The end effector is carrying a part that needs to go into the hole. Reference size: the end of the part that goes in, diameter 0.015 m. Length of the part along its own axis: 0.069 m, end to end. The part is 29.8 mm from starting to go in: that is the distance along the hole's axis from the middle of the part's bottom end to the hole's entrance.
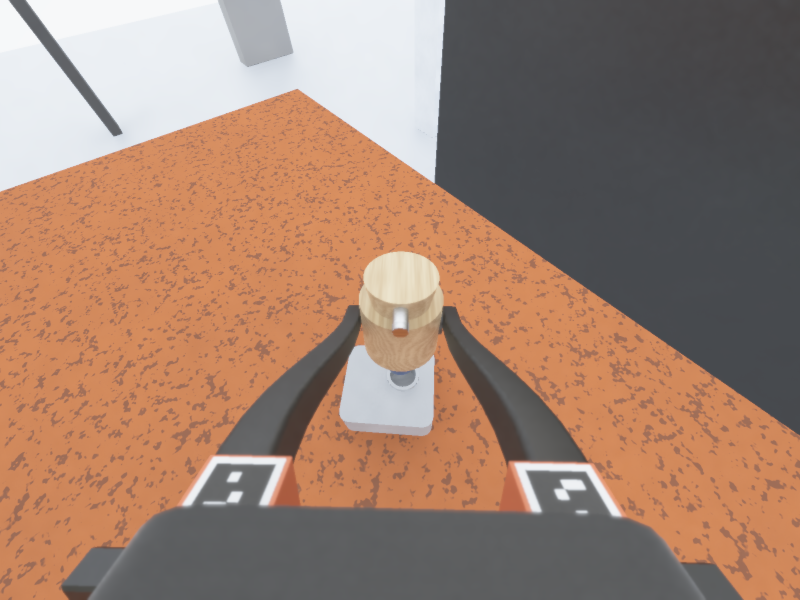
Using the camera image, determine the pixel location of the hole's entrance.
(402, 374)

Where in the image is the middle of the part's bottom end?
(400, 364)

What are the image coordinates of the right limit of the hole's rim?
(415, 373)

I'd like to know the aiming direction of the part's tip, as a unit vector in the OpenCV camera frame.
[0.00, 0.66, 0.75]

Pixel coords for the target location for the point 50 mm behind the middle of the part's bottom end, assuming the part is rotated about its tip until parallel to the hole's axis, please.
(396, 317)

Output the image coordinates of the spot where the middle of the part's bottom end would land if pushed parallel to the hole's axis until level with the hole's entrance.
(402, 383)

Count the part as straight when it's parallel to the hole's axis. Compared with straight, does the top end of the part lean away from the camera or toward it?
away

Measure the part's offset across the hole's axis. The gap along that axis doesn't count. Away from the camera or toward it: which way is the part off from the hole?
toward

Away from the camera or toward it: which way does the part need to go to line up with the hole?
away

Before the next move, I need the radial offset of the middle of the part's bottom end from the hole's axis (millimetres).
6.2 mm
